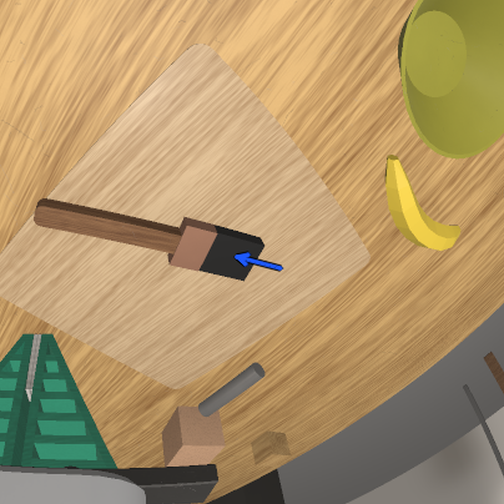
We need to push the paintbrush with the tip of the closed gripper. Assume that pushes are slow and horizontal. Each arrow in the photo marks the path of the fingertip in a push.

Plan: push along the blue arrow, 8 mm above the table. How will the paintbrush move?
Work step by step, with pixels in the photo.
The push goes from (280, 268) to (237, 256).
In the photo, it goes mostly left.
The center of mass is at (171, 239).
The push's line passes through the center of mass.
Pushing left, through the center of mass, slides it with almost no turn.
Answer: It slides along with almost no turn.
